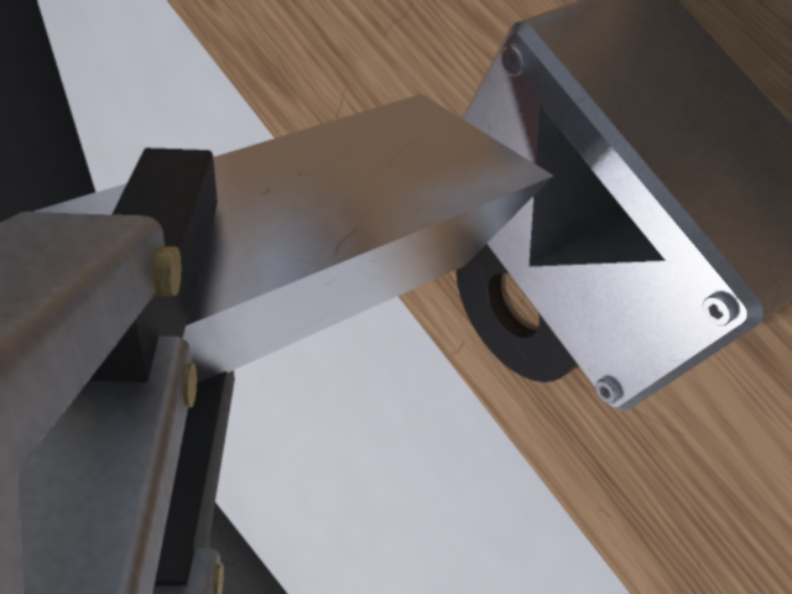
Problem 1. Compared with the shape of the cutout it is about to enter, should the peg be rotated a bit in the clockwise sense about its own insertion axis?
Yes

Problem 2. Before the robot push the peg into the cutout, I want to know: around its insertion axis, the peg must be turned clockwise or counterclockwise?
Clockwise

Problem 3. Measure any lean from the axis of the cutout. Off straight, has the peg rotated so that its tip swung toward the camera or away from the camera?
Away from the camera

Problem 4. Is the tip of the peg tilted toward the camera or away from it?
away

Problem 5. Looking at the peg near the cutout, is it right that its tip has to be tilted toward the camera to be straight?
Yes

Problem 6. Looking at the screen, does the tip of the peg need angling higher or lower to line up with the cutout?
Higher

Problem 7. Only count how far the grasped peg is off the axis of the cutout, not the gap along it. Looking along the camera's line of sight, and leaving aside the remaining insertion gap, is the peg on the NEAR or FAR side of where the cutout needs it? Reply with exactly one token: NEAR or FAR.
FAR

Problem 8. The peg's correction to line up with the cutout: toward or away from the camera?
Toward

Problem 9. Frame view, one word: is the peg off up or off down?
up

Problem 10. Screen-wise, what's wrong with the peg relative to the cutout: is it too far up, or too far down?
It's too far up on the screen.
